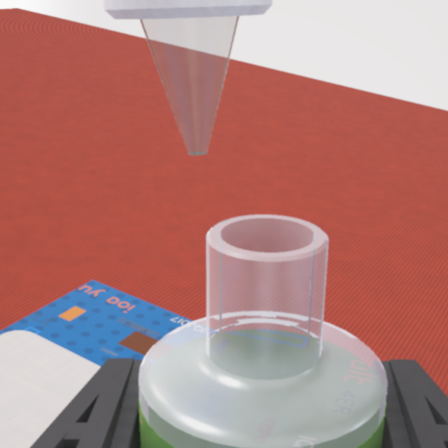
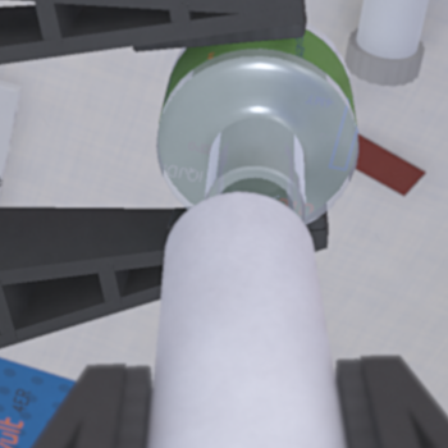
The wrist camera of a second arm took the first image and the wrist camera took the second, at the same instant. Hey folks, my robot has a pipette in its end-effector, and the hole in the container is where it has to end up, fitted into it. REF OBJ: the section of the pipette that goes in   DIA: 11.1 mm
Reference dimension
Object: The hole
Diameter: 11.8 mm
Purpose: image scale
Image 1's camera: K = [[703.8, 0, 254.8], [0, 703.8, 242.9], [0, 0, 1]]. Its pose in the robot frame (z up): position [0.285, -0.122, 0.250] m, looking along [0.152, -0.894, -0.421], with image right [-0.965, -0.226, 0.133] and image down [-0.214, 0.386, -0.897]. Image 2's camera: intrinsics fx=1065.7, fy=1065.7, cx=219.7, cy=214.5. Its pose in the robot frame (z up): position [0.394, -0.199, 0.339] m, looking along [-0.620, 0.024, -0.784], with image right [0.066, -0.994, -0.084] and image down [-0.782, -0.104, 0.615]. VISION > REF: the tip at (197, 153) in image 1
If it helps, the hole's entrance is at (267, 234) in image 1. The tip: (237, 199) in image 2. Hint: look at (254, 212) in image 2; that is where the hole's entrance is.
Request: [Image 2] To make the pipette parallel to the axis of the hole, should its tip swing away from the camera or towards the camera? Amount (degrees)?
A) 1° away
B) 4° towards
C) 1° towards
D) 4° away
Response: B
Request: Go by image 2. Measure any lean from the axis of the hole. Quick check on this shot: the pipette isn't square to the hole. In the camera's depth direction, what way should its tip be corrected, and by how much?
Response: Toward the camera, 4°
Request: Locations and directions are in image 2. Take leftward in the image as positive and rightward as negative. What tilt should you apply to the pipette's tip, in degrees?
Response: -3°
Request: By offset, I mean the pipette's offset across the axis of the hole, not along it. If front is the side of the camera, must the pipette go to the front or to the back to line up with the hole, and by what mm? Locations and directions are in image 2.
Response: To the back, 8 mm.
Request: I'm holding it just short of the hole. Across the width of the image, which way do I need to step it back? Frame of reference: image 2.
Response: To the right.
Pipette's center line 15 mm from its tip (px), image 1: (189, 19)
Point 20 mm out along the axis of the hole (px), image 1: (273, 69)
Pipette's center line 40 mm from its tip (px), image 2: (243, 375)
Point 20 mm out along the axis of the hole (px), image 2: (251, 290)
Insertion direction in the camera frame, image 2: [0.05, -0.52, 0.85]
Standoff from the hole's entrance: 0.010 m
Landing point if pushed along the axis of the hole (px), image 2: (239, 162)
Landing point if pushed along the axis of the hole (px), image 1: (198, 235)
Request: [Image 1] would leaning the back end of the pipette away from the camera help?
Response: no
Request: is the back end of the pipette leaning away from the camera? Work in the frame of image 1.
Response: yes
